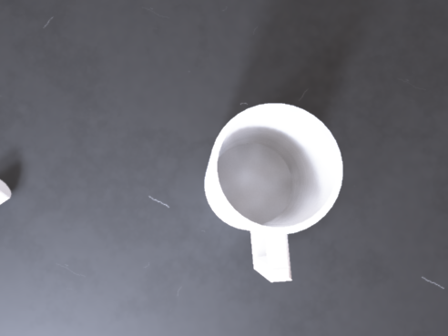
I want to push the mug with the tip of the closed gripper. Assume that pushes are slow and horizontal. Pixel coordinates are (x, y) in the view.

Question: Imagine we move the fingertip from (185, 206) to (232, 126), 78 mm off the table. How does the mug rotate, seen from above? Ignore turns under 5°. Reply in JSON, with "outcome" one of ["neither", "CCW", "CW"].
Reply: {"outcome": "CW"}

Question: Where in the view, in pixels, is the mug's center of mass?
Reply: (259, 187)

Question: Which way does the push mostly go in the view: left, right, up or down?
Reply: up
